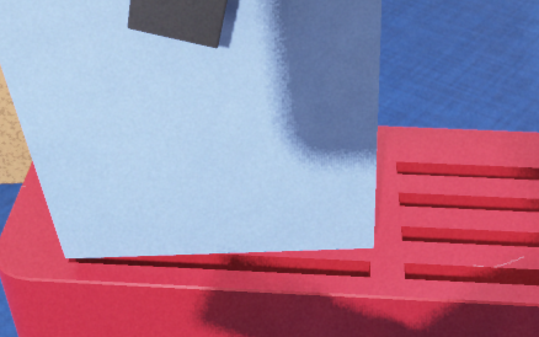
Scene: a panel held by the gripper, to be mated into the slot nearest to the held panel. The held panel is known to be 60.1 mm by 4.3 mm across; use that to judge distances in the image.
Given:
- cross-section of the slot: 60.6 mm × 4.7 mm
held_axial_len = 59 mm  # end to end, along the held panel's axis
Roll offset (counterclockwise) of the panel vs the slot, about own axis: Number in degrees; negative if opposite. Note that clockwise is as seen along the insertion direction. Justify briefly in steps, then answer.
Across its leading end, its midline runs from (67, 252) to (373, 241)
Matched to the slot, that would run from (68, 249) to (373, 244)
So it's rolled about 1° counterclockwise
Answer: 1
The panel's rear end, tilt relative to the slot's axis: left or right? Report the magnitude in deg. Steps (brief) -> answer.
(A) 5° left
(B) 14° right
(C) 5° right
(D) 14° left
Leading end at (217, 246)
30 mm back along its center line: (197, 111)
If it were straight, that would be at (212, 111)
The difference has a component of 15.4 px left
At about 5.95 px/mm, that's 15.4 / 5.95 = 2.6 mm
Its rear end leans asin(2.6 / 30) = 5° that way, so its leading end points right
Answer: A
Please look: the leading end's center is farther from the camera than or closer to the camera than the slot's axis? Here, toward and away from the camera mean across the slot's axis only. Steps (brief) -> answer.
Leading end at (217, 246), slot at (219, 261)
Gap along the axis ≈ 5.1 mm
Pushed straight in, it lands at (218, 266)
Its miss has a component of 4.5 px closer to the camera
Scale that way ≈ 3.37 px/mm
Offset = 4.5 / 3.37 = 1.3 mm
Answer: Closer
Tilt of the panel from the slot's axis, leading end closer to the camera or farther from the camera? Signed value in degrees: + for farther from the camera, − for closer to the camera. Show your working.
Leading end at (217, 246)
30 mm back along its center line: (197, 111)
If it were straight, that would be at (212, 111)
The difference has a component of 1.3 px farther from the camera
At about 3.27 px/mm, that's 1.3 / 3.27 = 0.4 mm
Its rear end leans asin(0.4 / 30) = 1° that way, so its leading end points closer to the camera
Answer: -1
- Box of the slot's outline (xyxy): [67, 246, 370, 277]
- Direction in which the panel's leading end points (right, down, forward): [0.09, 0.67, 0.74]
